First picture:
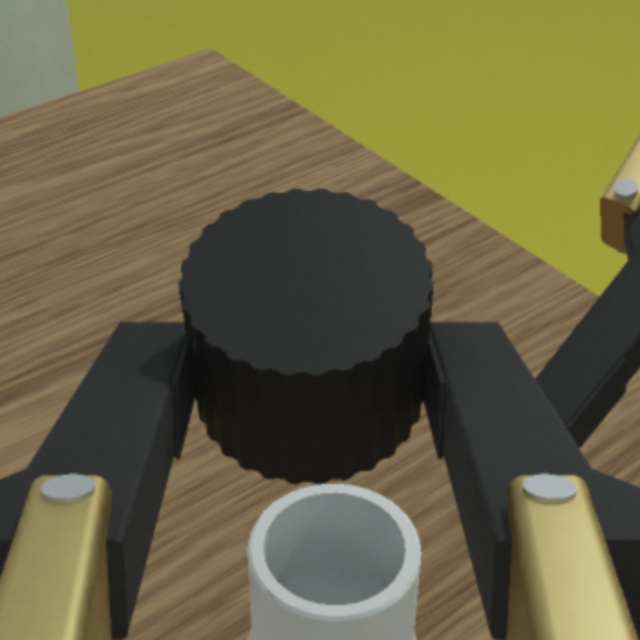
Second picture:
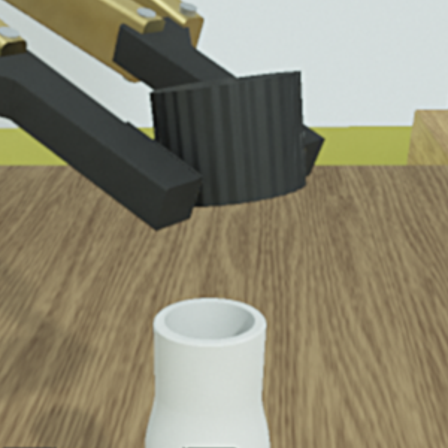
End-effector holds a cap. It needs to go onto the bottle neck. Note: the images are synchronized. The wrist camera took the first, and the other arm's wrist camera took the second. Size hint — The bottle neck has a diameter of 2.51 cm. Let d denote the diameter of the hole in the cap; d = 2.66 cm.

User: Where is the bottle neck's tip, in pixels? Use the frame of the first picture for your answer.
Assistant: (334, 546)

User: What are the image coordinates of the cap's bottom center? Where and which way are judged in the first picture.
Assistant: (309, 387)

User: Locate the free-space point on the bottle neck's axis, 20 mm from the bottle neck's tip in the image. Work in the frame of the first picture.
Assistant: (336, 448)

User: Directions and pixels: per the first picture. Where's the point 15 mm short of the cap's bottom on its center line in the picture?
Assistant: (307, 312)

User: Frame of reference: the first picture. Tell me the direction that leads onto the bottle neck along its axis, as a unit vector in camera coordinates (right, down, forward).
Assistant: [0.00, 0.79, 0.61]

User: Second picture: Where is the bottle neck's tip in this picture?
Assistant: (209, 319)

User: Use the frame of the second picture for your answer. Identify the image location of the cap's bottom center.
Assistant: (232, 192)

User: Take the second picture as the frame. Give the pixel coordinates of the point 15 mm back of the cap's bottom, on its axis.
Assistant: (226, 116)

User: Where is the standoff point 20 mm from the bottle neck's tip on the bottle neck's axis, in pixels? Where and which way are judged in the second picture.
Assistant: (211, 234)

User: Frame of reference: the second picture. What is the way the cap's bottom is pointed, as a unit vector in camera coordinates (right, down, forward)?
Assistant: [0.14, 0.91, 0.40]

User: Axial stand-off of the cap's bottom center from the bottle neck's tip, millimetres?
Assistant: 29 mm

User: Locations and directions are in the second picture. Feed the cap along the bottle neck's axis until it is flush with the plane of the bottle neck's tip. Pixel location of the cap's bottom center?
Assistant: (228, 318)

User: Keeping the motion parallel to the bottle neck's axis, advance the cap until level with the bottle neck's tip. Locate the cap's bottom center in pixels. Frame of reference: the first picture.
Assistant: (309, 532)

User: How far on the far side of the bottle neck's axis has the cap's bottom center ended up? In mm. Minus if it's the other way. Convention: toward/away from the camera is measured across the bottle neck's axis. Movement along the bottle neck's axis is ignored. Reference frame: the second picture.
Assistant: 1

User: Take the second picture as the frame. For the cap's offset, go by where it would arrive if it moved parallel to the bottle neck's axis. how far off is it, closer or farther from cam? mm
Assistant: farther, 1 mm

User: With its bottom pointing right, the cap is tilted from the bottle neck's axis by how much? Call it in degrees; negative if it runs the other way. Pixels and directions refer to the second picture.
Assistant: 7

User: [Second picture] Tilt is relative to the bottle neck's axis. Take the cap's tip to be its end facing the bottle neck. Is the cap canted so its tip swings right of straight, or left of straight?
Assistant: Right

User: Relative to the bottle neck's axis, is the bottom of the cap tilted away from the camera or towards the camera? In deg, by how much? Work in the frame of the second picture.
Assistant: 7° towards

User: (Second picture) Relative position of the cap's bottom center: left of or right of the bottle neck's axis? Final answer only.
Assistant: right

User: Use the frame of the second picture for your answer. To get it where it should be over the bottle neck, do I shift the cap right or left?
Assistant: left

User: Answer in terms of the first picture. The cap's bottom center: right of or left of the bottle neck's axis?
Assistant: left
